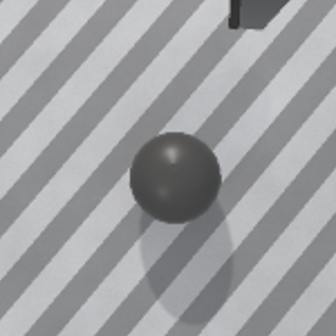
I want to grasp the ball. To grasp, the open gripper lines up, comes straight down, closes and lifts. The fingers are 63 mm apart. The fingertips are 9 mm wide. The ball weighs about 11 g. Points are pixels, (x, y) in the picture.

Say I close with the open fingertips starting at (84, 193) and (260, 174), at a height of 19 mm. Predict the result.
It's held firmly, and lifts cleanly.
